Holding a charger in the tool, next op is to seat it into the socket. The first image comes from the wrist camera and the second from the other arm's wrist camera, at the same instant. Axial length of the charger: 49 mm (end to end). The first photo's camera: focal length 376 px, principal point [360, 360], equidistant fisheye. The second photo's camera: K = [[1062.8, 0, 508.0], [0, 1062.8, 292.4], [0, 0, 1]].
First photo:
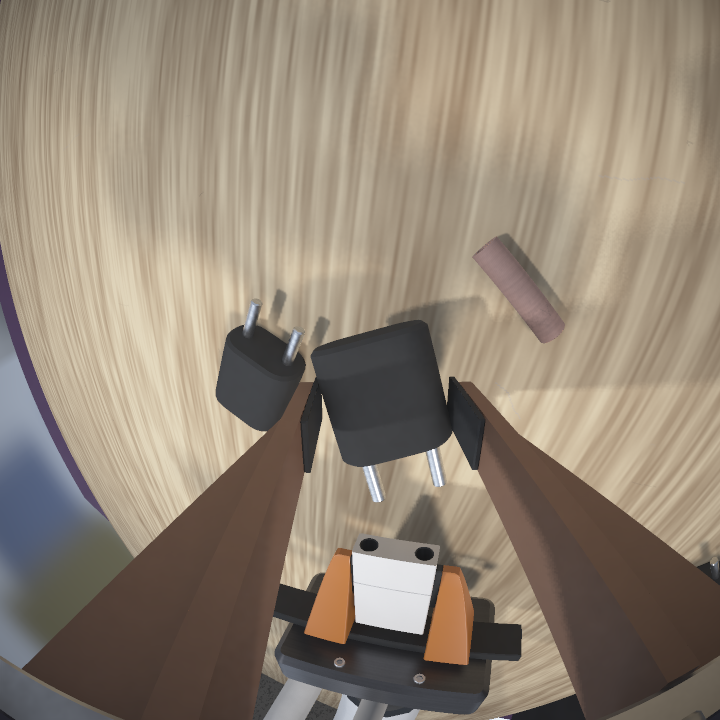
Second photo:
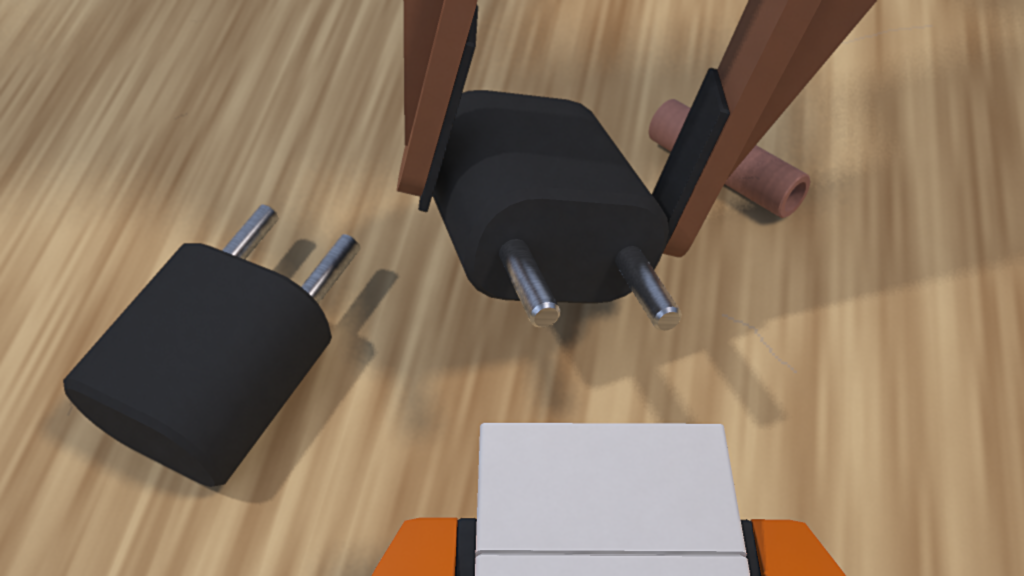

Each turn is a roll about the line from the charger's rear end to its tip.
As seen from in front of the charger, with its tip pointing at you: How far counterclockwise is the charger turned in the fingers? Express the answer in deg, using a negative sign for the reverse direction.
1
